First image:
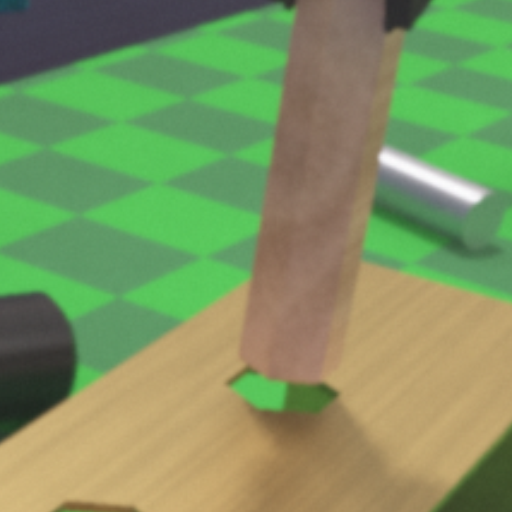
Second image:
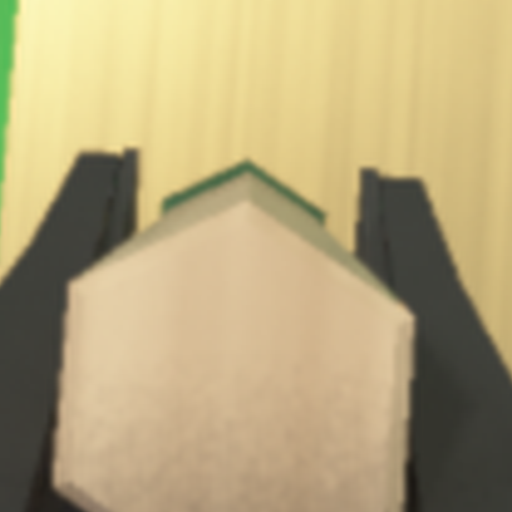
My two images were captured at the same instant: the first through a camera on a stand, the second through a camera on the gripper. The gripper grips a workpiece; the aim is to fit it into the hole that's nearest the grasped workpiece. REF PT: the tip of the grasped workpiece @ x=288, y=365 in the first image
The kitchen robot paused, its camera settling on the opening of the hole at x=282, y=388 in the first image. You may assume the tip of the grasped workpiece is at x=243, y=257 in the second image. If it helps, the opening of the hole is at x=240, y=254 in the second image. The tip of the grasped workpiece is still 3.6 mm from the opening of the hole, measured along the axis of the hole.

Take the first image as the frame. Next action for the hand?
It's lined up and straight, so guide it straight in.
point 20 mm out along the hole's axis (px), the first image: x=306, y=254
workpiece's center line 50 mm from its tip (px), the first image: x=352, y=6
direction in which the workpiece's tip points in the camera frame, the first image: [-0.08, 0.87, 0.48]
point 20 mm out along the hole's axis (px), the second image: x=239, y=268
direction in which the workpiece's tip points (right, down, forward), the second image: [0.09, 0.14, 0.99]
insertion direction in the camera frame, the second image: [0.09, 0.14, 0.99]
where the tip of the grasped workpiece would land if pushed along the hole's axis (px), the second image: x=243, y=254
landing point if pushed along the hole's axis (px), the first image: x=284, y=388
